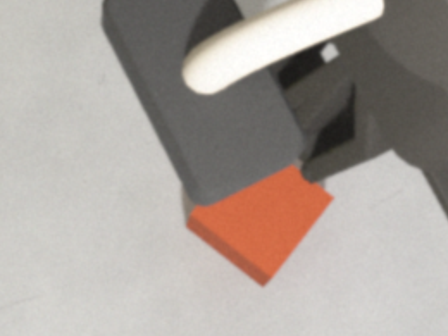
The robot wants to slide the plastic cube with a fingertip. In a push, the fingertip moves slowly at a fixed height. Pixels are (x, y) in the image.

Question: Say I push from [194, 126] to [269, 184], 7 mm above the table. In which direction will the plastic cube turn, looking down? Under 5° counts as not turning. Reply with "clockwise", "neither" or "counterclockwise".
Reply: clockwise
